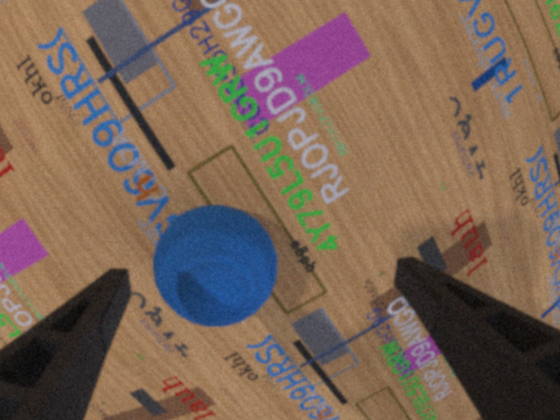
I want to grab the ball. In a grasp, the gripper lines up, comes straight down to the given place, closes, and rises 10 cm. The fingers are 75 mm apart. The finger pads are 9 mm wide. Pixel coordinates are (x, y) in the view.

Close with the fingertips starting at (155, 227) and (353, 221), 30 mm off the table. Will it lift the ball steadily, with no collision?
No
